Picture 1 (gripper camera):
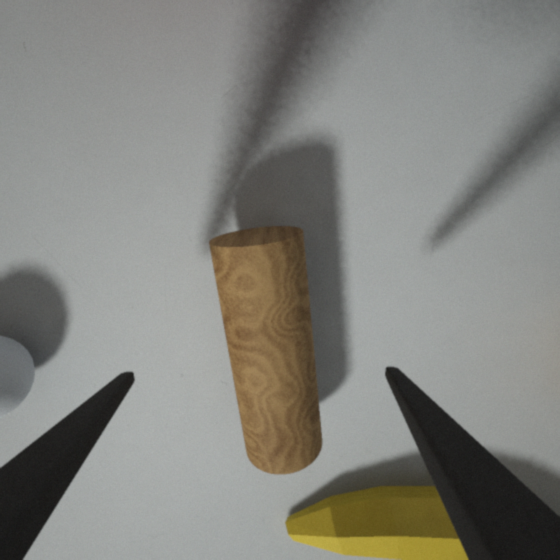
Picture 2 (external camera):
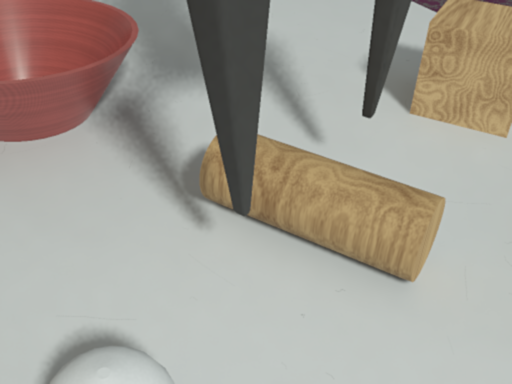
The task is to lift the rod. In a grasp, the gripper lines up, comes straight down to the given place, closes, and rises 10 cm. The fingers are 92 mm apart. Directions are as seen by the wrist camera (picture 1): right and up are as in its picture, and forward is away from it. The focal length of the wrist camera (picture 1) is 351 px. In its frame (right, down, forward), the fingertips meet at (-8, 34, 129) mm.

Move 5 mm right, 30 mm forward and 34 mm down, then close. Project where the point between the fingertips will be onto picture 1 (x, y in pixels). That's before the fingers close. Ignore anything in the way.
(275, 430)

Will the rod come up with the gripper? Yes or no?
Yes
